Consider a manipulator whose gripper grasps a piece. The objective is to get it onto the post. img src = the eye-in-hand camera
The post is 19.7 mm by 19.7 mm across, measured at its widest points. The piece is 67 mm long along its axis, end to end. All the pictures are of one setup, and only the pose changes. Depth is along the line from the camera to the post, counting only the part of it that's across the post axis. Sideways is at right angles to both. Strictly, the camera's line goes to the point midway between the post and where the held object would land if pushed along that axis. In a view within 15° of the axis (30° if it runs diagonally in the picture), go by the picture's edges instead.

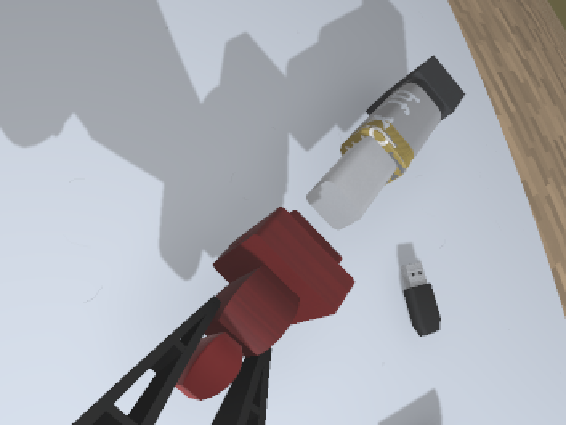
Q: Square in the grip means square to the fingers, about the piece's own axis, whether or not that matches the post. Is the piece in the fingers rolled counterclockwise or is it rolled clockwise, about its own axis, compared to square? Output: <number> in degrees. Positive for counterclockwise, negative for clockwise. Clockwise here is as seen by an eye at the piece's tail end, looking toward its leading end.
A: 0
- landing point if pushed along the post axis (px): x=332, y=206

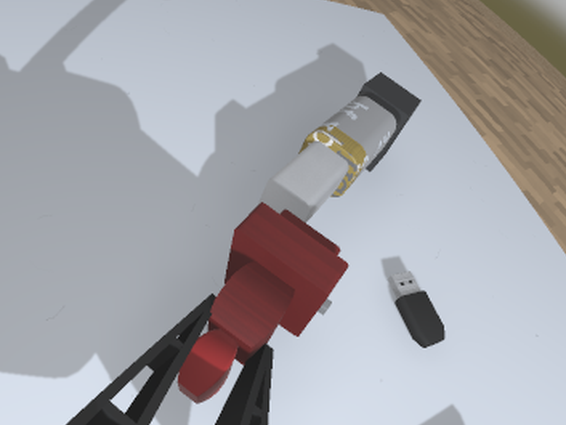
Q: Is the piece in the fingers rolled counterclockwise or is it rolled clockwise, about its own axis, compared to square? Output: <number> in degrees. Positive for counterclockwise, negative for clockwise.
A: +19
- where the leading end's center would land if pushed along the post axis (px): x=318, y=228

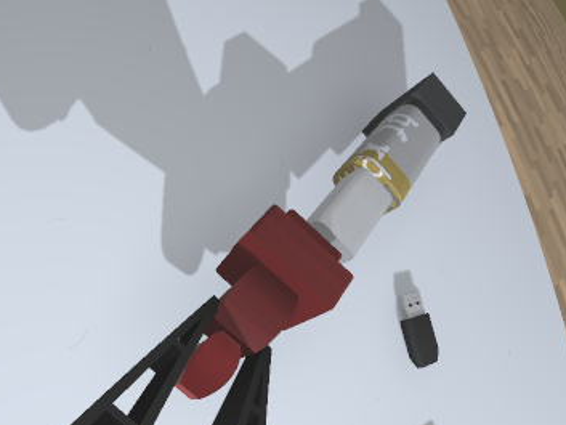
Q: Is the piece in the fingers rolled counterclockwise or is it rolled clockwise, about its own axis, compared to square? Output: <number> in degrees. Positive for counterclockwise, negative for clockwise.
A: +6
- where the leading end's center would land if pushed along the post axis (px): x=311, y=233

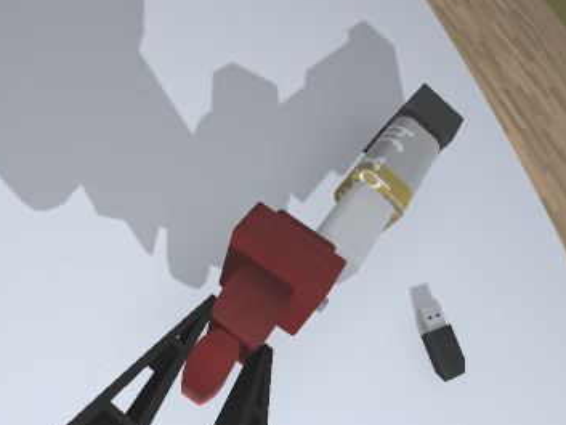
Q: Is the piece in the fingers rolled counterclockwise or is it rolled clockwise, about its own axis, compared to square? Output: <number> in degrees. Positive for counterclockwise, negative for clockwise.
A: +18
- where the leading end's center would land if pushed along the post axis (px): x=301, y=241

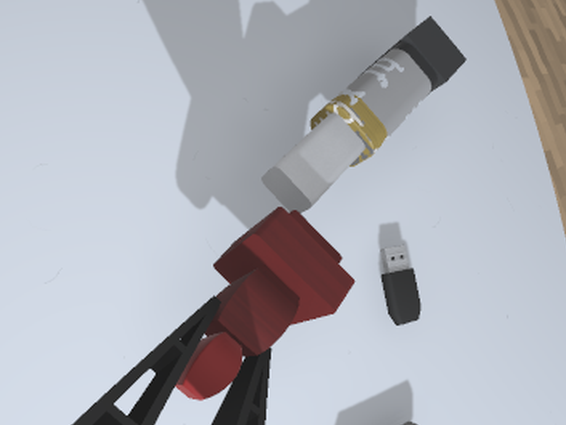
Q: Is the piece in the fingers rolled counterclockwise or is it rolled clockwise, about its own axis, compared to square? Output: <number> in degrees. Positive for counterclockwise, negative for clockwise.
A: +1
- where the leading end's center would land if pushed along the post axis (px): x=318, y=225

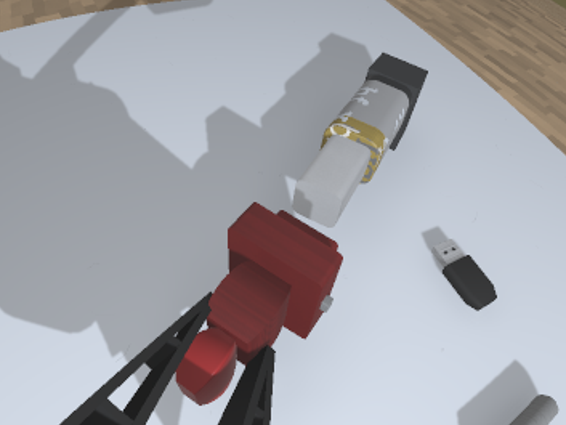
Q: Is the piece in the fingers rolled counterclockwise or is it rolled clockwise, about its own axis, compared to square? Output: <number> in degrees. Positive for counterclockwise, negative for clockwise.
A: +27
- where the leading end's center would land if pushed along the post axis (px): x=328, y=206

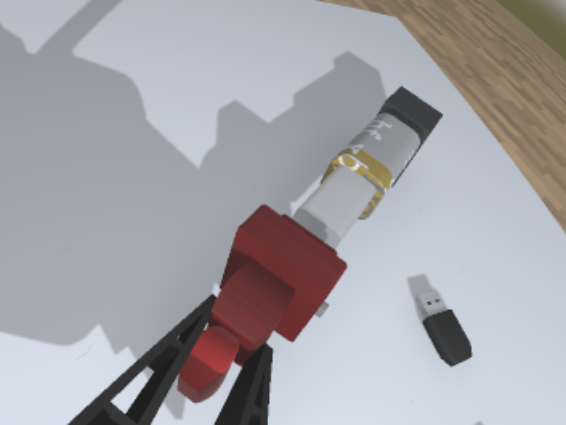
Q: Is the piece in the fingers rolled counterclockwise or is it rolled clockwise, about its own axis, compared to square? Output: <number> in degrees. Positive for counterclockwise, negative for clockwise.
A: +19
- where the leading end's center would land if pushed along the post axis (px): x=311, y=236

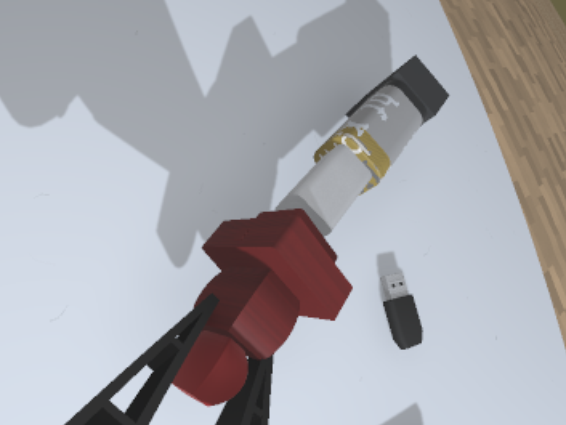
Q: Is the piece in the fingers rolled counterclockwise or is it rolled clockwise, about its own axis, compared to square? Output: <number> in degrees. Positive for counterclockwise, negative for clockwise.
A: -19
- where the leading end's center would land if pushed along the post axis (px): x=310, y=220
